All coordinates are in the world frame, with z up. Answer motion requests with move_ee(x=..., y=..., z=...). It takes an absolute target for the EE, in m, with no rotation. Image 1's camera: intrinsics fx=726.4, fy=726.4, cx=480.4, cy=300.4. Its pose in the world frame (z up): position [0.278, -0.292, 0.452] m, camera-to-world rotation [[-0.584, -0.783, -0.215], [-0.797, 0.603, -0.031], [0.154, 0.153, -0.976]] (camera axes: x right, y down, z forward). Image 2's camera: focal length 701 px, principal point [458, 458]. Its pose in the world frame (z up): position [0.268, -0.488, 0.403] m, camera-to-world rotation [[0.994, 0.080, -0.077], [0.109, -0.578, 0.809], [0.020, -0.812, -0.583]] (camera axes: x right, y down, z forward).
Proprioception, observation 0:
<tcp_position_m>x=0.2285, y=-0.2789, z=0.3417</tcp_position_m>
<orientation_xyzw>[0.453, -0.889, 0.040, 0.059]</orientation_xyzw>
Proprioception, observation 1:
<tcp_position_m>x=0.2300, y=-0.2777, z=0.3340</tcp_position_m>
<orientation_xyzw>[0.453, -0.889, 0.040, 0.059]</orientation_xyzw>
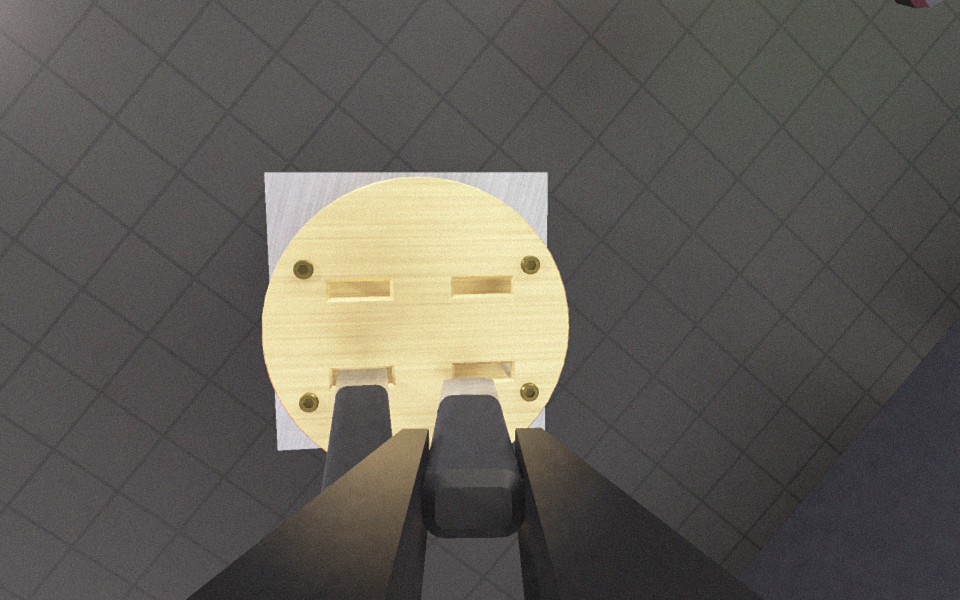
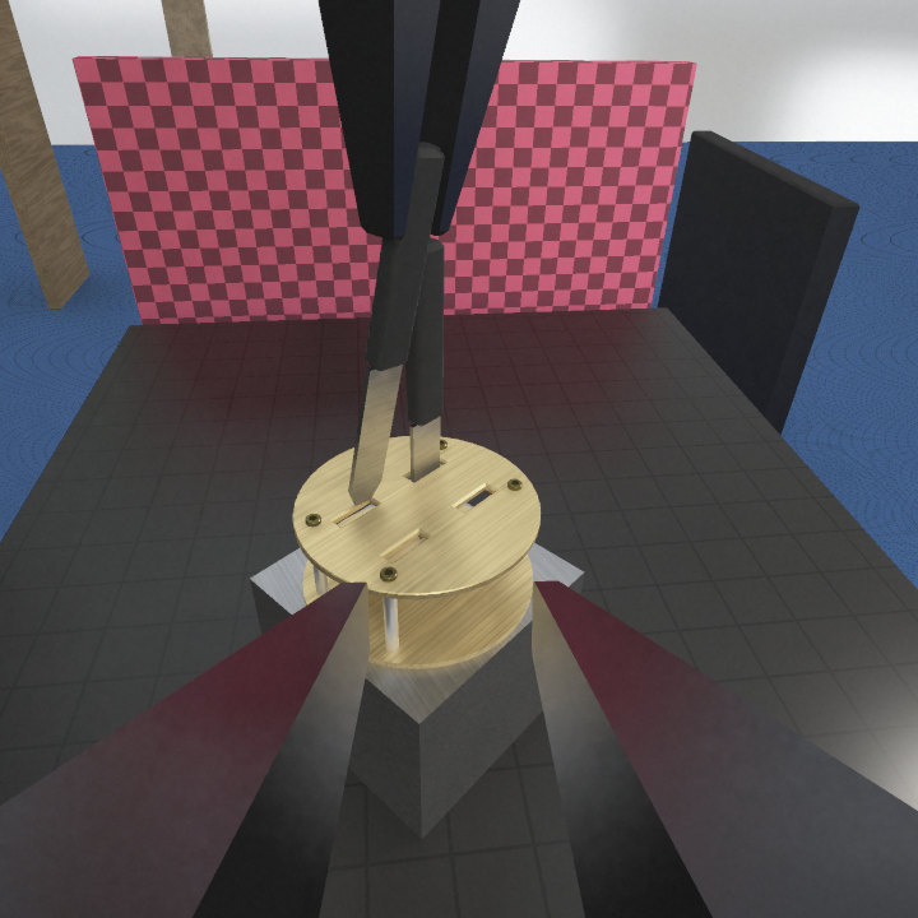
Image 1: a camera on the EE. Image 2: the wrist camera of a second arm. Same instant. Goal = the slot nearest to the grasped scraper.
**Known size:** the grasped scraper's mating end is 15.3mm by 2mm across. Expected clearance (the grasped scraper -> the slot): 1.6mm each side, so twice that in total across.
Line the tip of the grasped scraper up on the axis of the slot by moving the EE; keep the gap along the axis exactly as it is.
move_ee(x=0.2285, y=-0.2828, z=0.3340)
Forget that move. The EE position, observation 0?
x=0.2285, y=-0.2789, z=0.3417
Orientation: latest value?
[0.453, -0.889, 0.040, 0.059]
